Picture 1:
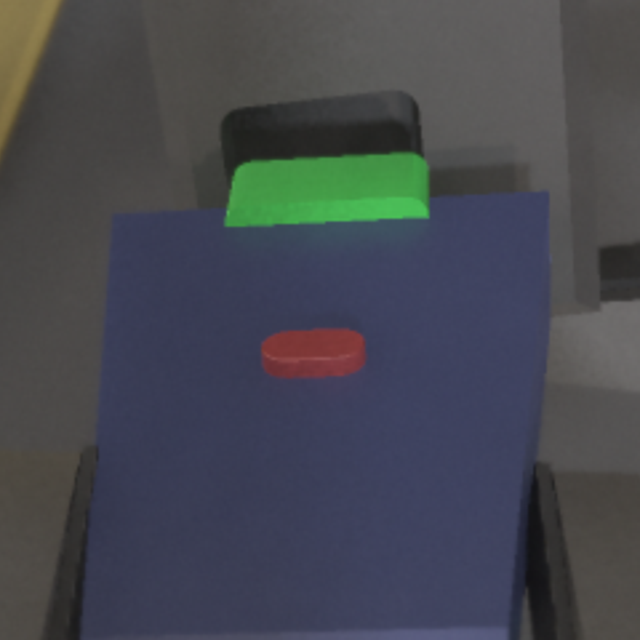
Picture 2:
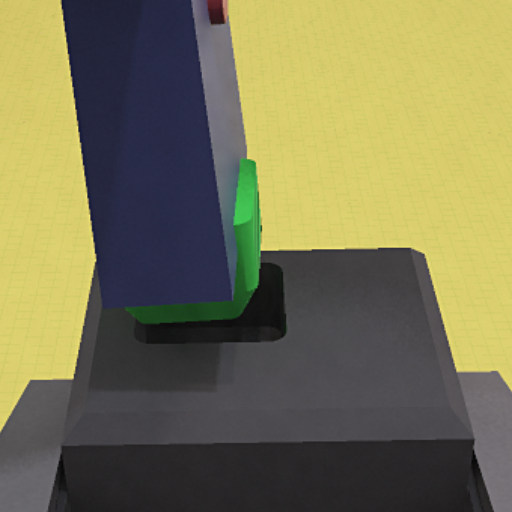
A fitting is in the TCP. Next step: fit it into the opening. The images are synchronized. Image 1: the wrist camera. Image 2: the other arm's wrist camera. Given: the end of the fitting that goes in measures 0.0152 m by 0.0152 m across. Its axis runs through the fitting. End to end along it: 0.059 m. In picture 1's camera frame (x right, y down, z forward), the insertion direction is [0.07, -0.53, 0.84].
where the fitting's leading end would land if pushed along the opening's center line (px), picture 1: [338, 214]
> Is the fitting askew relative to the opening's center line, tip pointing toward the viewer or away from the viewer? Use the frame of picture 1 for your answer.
toward
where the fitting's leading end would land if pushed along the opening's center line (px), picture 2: [193, 304]
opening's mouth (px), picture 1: [327, 193]
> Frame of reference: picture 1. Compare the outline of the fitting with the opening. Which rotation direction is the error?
Clockwise
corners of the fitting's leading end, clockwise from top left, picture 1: [265, 162], [401, 154], [407, 276], [276, 282]
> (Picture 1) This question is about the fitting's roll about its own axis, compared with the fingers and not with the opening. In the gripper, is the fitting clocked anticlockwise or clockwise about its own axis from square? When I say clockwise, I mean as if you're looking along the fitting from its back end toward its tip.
anticlockwise
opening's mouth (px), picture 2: [210, 301]
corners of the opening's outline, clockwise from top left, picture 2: [142, 265], [282, 261], [287, 341], [132, 344]
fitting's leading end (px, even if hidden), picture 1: [337, 220]
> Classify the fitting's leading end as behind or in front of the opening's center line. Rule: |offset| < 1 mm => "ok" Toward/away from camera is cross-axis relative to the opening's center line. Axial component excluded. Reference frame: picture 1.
behind
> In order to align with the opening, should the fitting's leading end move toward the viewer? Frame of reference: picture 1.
yes
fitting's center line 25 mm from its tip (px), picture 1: [323, 382]
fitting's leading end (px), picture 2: [193, 294]
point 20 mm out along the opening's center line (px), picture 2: [204, 127]
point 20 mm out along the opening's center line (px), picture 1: [321, 297]
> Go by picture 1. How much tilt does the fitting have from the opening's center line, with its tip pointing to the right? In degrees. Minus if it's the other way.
1.0
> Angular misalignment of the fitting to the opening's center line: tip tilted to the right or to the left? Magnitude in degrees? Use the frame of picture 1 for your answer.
1.0° right
